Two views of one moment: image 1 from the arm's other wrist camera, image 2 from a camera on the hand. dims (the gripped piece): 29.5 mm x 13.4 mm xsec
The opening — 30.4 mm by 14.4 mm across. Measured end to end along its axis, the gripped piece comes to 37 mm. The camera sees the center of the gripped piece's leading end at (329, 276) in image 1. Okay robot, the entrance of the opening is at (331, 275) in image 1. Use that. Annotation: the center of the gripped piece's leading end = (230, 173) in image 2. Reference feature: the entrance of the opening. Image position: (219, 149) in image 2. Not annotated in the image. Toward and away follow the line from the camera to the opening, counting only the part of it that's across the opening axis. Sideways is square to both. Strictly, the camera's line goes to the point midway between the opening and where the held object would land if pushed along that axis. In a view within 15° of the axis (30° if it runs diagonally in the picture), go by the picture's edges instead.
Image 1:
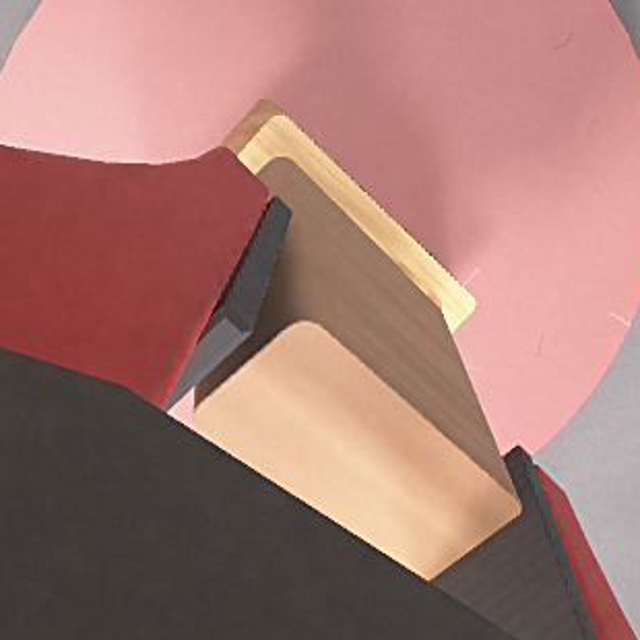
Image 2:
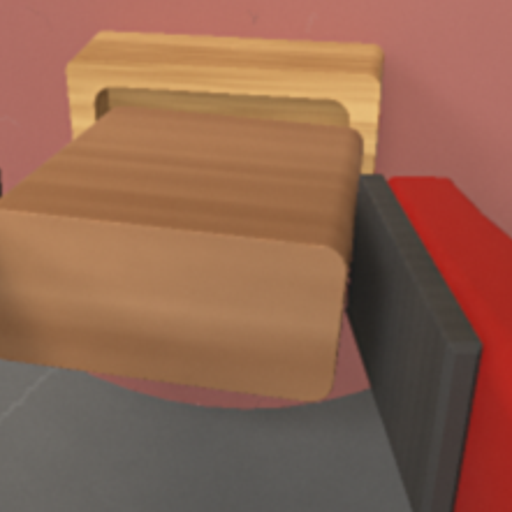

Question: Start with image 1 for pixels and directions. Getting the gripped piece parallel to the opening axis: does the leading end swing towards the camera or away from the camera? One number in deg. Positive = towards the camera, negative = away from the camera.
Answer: -2
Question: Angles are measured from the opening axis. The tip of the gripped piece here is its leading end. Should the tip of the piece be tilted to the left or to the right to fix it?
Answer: The tip should be tilted to the left.
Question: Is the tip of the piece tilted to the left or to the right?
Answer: The tip is tilted to the right.
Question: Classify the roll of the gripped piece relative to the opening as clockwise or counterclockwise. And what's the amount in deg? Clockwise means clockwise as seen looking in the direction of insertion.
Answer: 2° clockwise
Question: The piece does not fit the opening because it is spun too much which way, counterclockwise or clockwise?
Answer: clockwise
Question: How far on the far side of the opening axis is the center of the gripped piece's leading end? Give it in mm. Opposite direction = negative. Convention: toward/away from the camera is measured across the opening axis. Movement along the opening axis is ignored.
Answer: -2
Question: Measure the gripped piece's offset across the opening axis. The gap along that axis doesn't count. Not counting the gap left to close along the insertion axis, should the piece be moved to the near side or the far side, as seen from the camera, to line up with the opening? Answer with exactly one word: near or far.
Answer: far
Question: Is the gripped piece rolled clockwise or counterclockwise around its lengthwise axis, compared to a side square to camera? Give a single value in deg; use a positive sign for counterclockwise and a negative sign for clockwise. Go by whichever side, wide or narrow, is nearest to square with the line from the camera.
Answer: 33
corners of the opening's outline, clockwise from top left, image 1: (280, 148), (449, 306), (374, 383), (198, 241)
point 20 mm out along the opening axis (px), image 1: (371, 341)
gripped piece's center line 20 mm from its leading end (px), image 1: (348, 365)
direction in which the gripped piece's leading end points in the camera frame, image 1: [-0.15, -0.57, 0.81]
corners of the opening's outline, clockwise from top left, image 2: (92, 85), (351, 100), (344, 213), (102, 194)
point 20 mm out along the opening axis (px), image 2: (181, 231)
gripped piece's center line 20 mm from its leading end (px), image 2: (195, 234)
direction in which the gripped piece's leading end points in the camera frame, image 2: [0.18, -0.39, 0.90]
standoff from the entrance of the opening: 5 mm
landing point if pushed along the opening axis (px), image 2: (238, 154)
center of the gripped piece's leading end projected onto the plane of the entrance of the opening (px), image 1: (321, 262)
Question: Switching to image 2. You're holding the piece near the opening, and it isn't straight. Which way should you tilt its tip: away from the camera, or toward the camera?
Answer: toward
